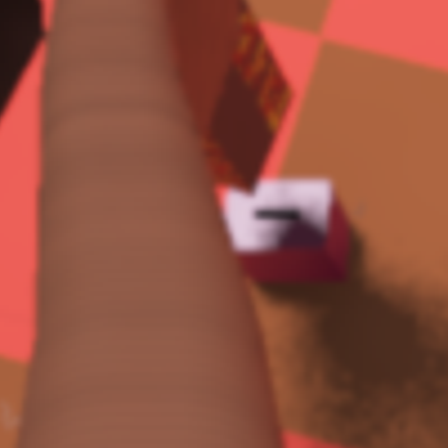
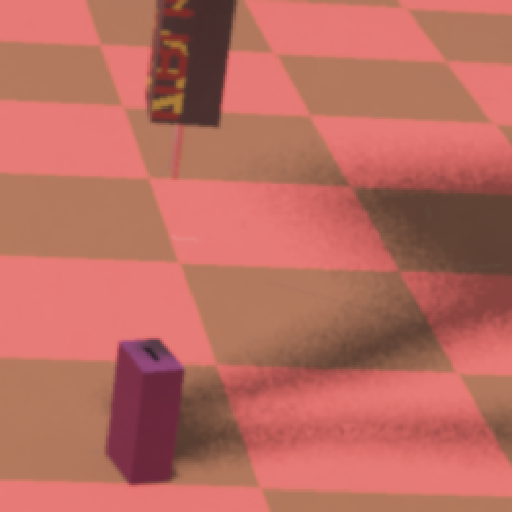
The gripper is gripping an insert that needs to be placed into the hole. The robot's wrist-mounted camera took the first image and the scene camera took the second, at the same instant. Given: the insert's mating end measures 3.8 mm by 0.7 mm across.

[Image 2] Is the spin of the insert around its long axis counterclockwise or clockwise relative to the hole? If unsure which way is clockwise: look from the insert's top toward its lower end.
Clockwise
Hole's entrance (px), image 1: (276, 214)
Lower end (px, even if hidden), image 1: (233, 150)
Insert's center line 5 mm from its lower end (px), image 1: (223, 134)
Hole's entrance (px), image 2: (151, 354)
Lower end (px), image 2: (174, 174)
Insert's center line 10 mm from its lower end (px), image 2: (184, 90)
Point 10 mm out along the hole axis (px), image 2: (161, 278)
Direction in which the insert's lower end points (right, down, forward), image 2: [-0.07, 0.86, 0.50]
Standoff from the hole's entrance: 23.0 mm
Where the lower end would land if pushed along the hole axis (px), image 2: (151, 354)
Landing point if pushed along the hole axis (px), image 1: (276, 214)
